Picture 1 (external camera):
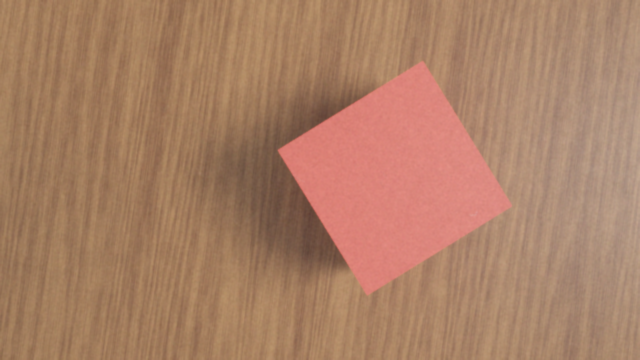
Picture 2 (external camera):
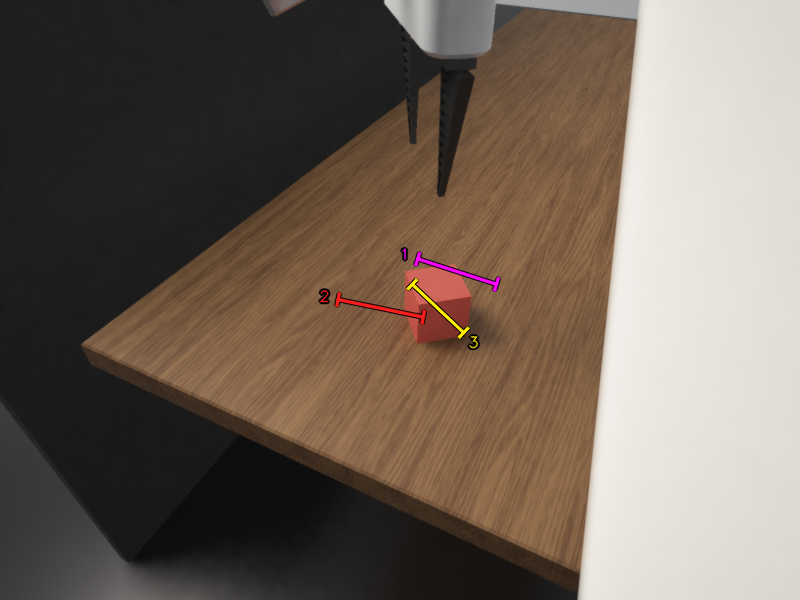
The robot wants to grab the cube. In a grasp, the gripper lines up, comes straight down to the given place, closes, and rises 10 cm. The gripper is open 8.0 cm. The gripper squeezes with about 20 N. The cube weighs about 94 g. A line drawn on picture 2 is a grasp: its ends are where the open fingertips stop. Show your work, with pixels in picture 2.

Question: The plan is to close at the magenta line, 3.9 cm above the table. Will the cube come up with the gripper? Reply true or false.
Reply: Open fingertips: [417, 258] and [496, 284]
Way in: clear.
The fingers overlap it by 0.7 cm from their tips.
They meet a corner or a slope.
That's too steep for friction to hold.
Answer: false
